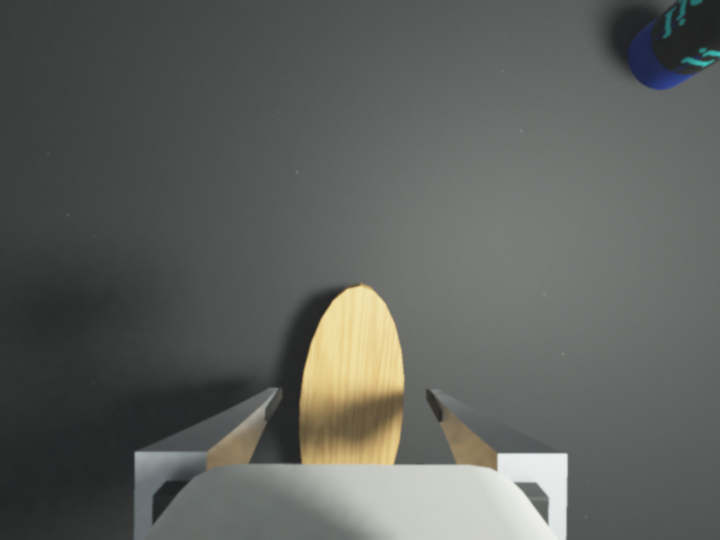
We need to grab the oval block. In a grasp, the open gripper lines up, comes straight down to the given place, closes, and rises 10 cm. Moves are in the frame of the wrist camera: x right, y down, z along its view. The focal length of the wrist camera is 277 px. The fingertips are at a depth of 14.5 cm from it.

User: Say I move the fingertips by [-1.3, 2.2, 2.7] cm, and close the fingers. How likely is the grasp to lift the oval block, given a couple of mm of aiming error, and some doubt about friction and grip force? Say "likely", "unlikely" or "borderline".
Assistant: borderline

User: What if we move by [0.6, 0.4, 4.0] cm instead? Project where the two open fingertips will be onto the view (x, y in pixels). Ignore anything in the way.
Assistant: [308, 372] and [420, 373]

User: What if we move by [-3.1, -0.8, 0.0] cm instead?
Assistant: [222, 377] and [365, 378]

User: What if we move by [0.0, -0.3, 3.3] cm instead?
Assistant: [296, 364] and [413, 365]

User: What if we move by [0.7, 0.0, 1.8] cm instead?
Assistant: [303, 378] and [431, 380]

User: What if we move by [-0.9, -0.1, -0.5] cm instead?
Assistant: [262, 394] and [410, 395]

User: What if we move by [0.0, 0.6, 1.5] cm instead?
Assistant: [289, 392] and [419, 393]

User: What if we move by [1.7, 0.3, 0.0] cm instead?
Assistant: [315, 397] and [458, 398]
